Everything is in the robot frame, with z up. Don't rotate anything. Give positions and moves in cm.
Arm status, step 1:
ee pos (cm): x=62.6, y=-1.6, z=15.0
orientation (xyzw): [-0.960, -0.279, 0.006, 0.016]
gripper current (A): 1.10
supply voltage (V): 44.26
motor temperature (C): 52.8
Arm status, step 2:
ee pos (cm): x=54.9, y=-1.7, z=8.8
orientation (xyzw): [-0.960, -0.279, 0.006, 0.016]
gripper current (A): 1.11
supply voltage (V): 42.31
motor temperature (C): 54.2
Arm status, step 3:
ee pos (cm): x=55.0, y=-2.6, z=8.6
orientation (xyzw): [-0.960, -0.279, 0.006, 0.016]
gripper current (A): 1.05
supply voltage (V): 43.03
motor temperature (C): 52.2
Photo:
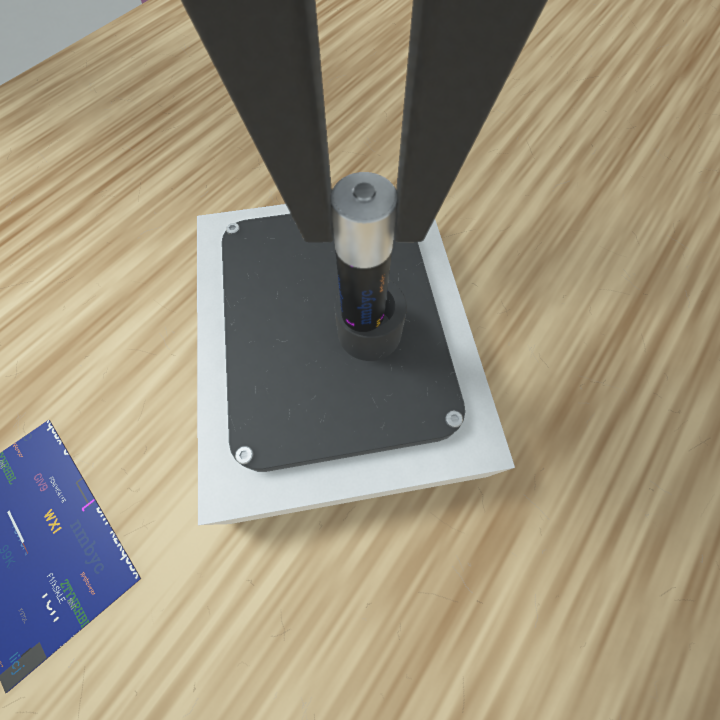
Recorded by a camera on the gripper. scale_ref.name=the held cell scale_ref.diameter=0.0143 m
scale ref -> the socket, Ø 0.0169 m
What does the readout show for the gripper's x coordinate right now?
55.0
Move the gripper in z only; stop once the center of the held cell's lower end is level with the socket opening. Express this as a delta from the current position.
x=0.0, y=0.0, z=-0.2
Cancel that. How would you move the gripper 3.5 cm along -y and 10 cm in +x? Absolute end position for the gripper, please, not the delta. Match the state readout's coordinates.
x=65.0, y=-6.1, z=8.6
